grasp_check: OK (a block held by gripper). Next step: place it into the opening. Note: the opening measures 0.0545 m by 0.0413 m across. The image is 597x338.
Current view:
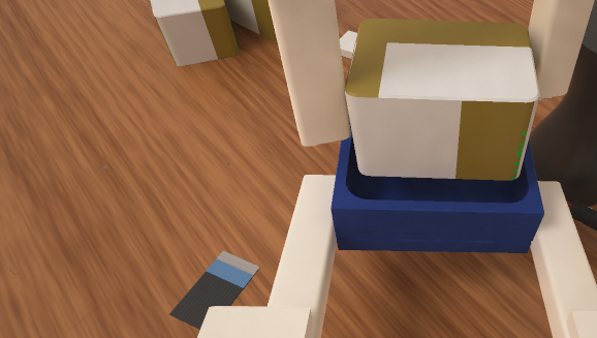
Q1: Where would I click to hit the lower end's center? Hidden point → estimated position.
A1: (440, 137)
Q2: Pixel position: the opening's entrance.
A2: (437, 149)
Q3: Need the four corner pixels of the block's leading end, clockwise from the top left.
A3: (372, 100), (510, 105), (518, 180), (359, 175)
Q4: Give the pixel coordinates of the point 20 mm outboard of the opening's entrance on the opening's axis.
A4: (442, 100)
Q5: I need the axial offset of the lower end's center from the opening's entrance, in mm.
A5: 3 mm
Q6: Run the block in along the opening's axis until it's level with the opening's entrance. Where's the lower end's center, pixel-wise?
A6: (439, 145)
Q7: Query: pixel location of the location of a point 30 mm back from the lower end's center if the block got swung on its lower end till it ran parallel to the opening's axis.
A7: (449, 55)
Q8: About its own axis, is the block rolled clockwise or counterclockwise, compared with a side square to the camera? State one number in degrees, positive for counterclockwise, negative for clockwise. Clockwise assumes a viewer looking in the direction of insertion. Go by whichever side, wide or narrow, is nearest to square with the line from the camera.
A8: 0
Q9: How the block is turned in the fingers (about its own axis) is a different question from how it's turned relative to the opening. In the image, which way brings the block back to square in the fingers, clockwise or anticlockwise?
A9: anticlockwise
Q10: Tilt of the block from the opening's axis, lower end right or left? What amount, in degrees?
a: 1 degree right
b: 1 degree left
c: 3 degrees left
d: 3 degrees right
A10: d
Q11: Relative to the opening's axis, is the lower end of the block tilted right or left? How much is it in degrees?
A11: Right, 3 degrees
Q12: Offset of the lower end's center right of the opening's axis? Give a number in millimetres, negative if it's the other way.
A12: 0
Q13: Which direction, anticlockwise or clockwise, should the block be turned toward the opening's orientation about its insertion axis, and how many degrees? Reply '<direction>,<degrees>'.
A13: anticlockwise,3
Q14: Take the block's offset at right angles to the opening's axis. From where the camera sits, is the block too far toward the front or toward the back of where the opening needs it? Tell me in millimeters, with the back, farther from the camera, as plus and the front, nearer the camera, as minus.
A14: +2 mm
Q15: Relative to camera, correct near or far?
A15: Near
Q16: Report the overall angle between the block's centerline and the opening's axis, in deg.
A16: 3 degrees
